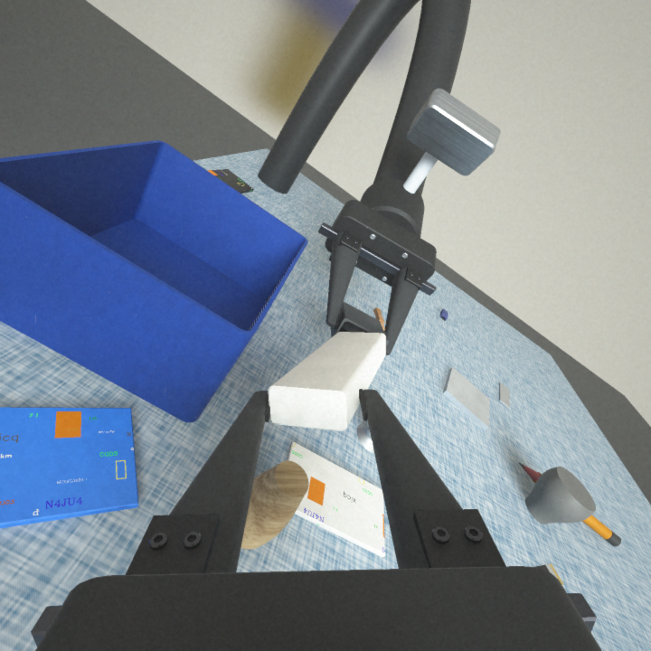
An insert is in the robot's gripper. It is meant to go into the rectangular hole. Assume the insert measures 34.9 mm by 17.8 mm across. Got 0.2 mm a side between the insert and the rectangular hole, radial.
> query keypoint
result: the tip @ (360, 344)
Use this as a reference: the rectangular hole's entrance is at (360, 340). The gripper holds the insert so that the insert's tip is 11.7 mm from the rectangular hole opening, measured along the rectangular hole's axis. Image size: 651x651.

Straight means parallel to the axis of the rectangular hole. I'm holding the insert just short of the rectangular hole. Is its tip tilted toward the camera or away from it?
Away from the camera.
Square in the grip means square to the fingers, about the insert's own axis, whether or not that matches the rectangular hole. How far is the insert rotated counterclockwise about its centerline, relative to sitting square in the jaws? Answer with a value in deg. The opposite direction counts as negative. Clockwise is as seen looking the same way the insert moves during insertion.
2
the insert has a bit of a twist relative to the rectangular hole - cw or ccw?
ccw
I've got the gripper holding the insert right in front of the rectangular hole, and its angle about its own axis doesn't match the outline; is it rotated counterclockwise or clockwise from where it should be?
It's rotated 32° counterclockwise from where it should be.
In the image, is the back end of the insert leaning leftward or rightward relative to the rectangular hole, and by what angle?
Leftward, 15°
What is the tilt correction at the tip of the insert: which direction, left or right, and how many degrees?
Left, 15°
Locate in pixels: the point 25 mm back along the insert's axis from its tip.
(353, 353)
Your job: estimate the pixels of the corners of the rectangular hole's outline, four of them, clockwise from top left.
(345, 319), (387, 341), (374, 361), (333, 340)
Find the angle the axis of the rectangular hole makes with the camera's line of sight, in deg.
23
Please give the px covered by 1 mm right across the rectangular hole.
1.4
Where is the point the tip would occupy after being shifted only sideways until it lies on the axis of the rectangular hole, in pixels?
(361, 347)
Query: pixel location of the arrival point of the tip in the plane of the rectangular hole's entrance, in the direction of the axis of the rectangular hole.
(359, 338)
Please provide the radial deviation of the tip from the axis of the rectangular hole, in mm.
2
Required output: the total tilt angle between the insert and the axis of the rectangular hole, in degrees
19
